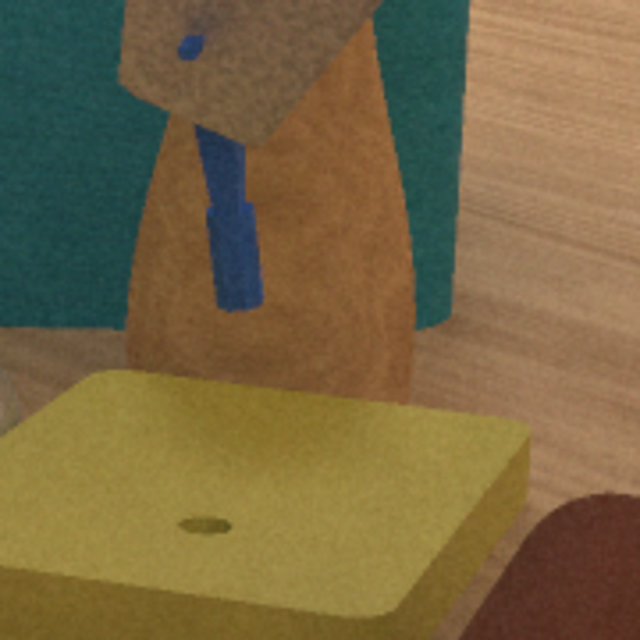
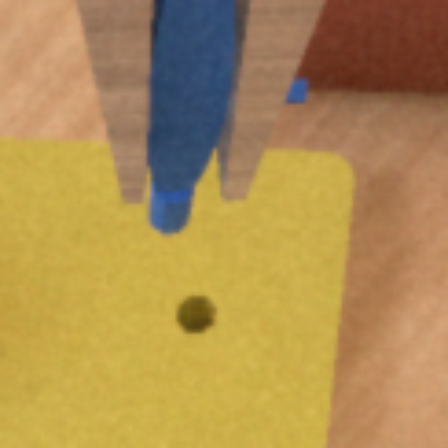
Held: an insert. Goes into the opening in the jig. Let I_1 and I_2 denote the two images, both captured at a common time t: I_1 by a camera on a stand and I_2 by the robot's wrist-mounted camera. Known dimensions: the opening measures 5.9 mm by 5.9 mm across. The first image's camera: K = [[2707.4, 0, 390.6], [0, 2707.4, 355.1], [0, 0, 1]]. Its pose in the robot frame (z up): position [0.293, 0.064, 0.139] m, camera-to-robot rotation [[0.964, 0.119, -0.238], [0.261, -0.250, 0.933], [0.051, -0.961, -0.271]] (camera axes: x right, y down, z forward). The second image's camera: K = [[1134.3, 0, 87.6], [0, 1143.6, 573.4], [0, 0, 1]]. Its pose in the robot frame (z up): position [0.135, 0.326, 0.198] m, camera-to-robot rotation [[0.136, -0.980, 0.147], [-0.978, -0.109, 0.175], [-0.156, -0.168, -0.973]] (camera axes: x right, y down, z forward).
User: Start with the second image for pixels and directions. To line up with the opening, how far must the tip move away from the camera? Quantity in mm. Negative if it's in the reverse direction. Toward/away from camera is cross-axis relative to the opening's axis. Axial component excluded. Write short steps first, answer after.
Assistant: The second image: tip at (168, 215), opening at (196, 314)
The first image: tip at (240, 303), opening at (205, 525)
Let g be the gap along the axis, d the offset away from the second image's camera, and s the offset to the right in the second image
s ≈ -1.4 mm
In the second image it looks 12.9 mm out along the axis: 0.39 g + 0.92 d + 0.01 s = 12.9
In the first image it looks 25.2 mm out along the axis: 0.94 g - 0.01 d - 0.33 s = 25.2
Solving: g = 26.3 mm, d = 2.9 mm
=> -2.9

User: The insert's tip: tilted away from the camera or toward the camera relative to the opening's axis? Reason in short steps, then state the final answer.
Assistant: Tip at (168, 215)
30 mm back along its center line: (182, 109)
If it were straight, that would be at (144, 77)
The difference has a component of 36.6 px toward the camera
At about 8.78 px/mm, that's 36.6 / 8.78 = 4.2 mm
Its back end leans asin(4.2 / 30) = 8° that way, so its tip points away from the camera
=> away

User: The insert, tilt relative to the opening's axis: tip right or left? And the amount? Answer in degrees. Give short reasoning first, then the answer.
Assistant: Tip at (168, 215)
30 mm back along its center line: (182, 109)
If it were straight, that would be at (144, 77)
The difference has a component of 32.6 px right
At about 9.74 px/mm, that's 32.6 / 9.74 = 3.3 mm
Its back end leans asin(3.3 / 30) = 6° that way, so its tip points left
=> left, 6 degrees
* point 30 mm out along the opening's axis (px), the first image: (214, 273)
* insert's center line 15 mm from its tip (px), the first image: (226, 178)
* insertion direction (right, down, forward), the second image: [0.16, 0.17, 0.97]
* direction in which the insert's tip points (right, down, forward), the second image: [0.02, 0.05, 1.00]
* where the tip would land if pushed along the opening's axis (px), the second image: (183, 297)
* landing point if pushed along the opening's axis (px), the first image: (232, 522)
